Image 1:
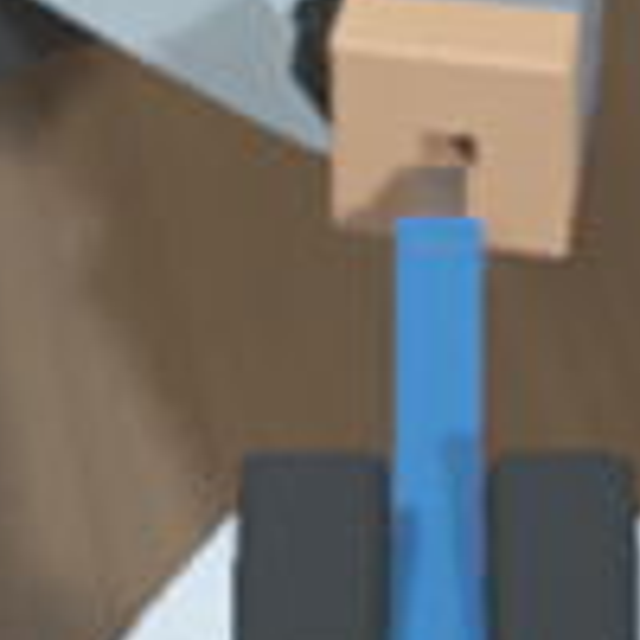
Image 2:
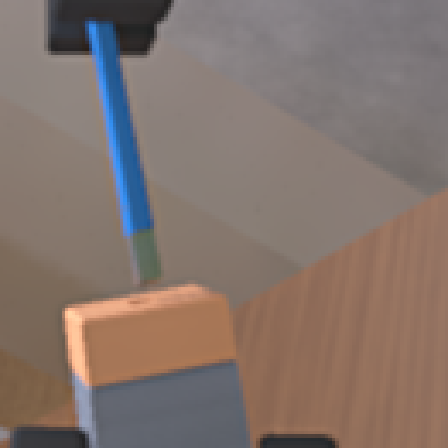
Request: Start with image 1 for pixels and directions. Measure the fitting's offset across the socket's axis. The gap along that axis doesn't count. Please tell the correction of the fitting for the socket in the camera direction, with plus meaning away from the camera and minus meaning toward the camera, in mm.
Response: -1 mm
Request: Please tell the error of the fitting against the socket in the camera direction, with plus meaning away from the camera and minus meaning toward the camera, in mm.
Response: +1 mm
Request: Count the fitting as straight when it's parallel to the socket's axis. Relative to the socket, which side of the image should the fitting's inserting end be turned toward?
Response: Right
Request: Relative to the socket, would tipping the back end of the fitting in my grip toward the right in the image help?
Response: No
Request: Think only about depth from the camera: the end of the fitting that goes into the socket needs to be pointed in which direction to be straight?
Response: Toward the camera
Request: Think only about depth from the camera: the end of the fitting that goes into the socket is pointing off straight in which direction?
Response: Away from the camera
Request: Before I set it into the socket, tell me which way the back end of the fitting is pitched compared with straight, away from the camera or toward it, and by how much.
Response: Toward the camera by 3.1°
